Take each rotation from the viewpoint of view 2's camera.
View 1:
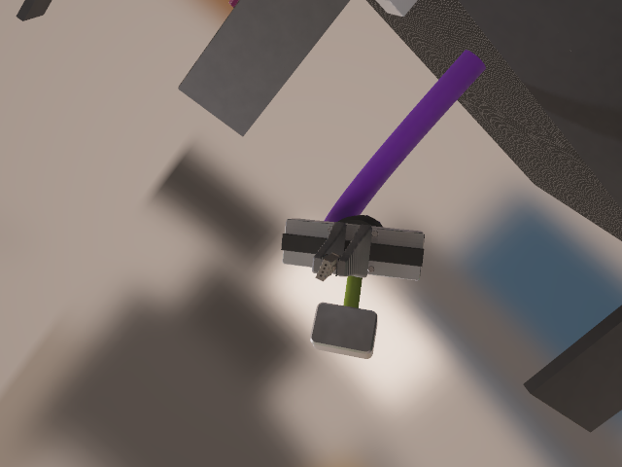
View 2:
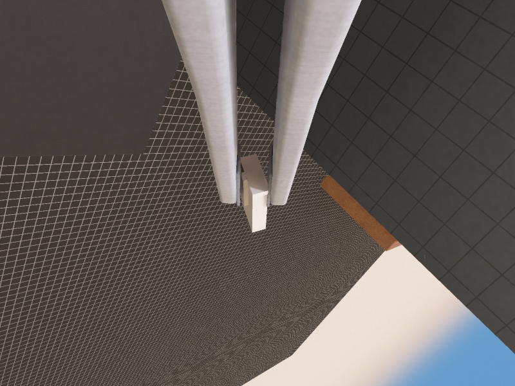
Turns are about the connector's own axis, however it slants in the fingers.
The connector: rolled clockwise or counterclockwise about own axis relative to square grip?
Counterclockwise
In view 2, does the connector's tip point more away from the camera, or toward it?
Away
